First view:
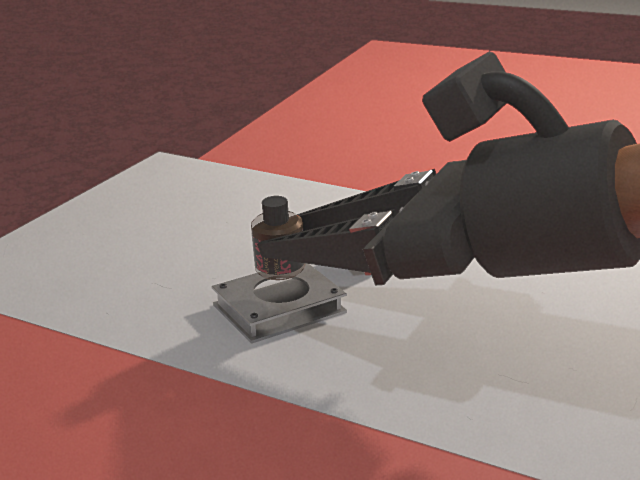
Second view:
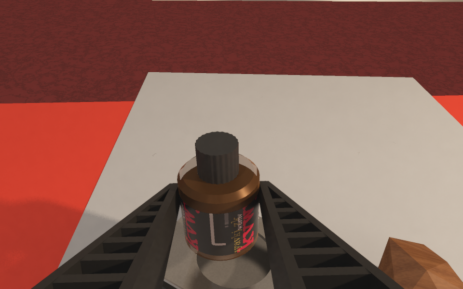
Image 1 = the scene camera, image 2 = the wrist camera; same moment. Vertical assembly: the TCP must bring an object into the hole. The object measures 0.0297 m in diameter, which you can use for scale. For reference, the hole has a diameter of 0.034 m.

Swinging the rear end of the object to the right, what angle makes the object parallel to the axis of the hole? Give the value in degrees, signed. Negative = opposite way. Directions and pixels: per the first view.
1.7
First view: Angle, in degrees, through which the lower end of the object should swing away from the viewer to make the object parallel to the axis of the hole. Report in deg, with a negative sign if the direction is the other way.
-2.1
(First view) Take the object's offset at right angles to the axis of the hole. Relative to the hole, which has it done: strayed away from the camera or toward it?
toward
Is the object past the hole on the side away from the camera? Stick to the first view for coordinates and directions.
No
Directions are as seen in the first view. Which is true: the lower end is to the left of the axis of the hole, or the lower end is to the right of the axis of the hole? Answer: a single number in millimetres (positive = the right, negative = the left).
0
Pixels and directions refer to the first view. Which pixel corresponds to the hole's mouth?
(281, 288)
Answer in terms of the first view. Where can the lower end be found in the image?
(280, 269)
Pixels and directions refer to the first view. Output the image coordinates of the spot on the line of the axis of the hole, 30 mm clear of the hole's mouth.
(279, 244)
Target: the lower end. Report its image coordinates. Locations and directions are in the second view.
(221, 234)
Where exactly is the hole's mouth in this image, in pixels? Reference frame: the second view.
(234, 254)
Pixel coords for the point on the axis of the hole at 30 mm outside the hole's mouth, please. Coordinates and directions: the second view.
(237, 204)
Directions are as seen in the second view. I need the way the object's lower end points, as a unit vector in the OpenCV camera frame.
[0.02, 0.83, 0.56]
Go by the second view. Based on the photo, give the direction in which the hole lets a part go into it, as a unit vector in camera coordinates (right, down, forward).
[-0.02, 0.83, 0.56]
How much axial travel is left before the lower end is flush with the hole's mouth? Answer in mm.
17 mm
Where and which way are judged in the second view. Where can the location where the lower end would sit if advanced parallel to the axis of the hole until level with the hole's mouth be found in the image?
(221, 261)
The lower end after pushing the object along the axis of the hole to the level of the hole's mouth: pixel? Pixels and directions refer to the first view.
(281, 294)
